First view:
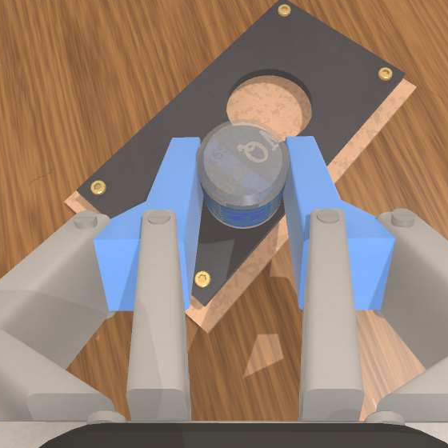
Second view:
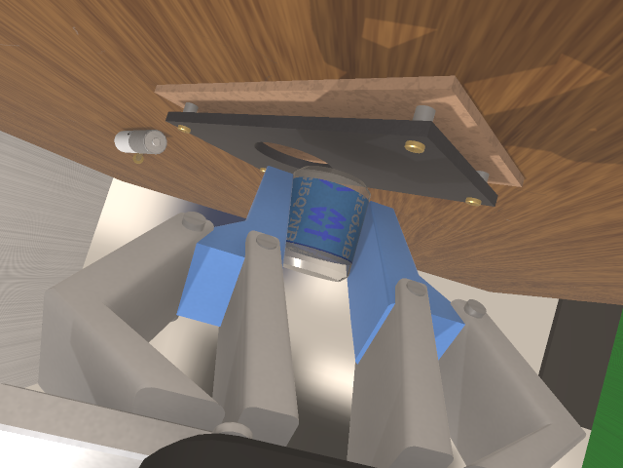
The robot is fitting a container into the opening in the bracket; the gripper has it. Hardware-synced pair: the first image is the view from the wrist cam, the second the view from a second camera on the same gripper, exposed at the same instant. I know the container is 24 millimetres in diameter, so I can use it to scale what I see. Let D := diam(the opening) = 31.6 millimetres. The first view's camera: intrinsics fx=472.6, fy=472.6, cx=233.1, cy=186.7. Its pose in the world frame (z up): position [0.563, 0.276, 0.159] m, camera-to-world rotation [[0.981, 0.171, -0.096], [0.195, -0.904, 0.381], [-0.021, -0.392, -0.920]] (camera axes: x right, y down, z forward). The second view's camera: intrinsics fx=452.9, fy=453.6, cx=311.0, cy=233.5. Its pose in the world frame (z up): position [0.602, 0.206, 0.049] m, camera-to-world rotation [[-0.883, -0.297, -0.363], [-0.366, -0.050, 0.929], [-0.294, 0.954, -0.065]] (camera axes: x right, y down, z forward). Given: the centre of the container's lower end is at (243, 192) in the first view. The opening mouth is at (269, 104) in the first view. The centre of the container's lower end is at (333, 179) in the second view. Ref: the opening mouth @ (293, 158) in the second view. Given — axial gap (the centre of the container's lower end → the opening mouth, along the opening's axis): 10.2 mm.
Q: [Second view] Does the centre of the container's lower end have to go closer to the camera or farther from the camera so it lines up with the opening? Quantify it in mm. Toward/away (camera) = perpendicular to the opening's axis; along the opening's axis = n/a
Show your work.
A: The second view: leading end at (333, 179), opening at (293, 158)
The first view: leading end at (243, 192), opening at (269, 104)
Let g be the gap along the axis, d the offset away from the second view's camera, and s the offset to the right in the second view
s ≈ 14.9 mm
In the second view it looks 2.1 mm out along the axis: 0.98 g + 0.21 d - 0.01 s = 2.1
In the first view it looks -27.6 mm out along the axis: 0.55 g + 0.81 d - 0.2 s = -27.6
Solving: g = 10.3 mm, d = -37.4 mm
Answer: farther, 37.4 mm

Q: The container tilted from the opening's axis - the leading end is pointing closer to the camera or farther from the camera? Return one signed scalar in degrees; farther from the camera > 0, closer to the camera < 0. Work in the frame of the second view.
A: +5

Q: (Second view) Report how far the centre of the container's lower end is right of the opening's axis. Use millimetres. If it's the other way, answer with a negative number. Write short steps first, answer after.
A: Leading end at (333, 179), opening at (293, 158)
Gap along the axis ≈ 10.2 mm
Pushed straight in, it lands at (343, 147)
Its miss has a component of 43.6 px right
Scale that way ≈ 2.93 px/mm
Offset = 43.6 / 2.93 = 14.9 mm
Answer: +14.9
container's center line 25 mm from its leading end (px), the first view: (242, 163)
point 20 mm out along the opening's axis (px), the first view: (272, 70)
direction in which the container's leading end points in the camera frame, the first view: [0.02, 0.31, 0.95]
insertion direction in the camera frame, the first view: [0.02, 0.39, 0.92]
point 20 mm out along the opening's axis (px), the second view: (277, 208)
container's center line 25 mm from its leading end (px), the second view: (310, 258)
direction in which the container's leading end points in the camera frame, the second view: [0.28, -0.95, 0.15]
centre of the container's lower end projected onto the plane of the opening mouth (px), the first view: (243, 204)
